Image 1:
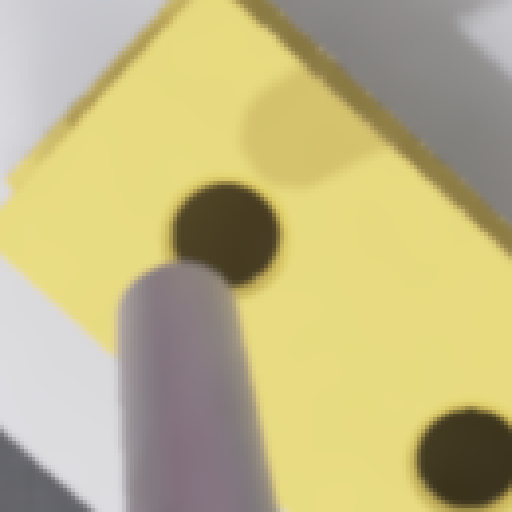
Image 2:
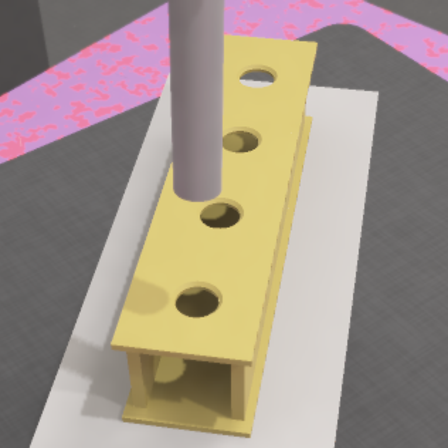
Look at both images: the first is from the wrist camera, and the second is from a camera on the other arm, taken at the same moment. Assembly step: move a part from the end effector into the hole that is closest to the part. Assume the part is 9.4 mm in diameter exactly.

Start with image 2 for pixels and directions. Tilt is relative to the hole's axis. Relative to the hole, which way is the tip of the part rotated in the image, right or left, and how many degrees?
Left, 2 degrees

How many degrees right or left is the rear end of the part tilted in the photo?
2° right.

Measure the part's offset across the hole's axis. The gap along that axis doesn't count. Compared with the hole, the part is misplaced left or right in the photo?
Right

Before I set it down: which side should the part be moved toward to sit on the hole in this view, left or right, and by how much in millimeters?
Left, 1.2 millimeters

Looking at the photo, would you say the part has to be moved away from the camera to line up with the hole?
Yes

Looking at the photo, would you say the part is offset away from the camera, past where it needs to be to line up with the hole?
No

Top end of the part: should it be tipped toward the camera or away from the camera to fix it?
toward

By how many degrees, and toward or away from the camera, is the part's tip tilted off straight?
5 degrees, toward the camera.
